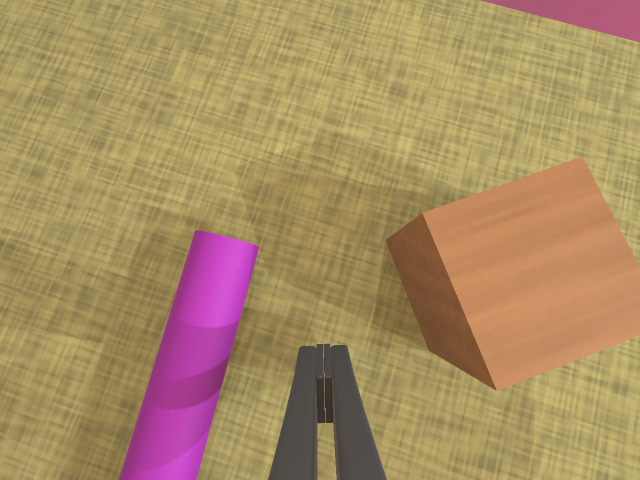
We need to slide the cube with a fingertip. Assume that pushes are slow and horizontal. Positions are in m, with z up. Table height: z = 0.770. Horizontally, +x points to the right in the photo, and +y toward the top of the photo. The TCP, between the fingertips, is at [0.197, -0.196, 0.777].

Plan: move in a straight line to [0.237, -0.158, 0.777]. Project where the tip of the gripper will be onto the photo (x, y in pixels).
[423, 266]

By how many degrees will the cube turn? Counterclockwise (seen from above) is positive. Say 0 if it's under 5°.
-13
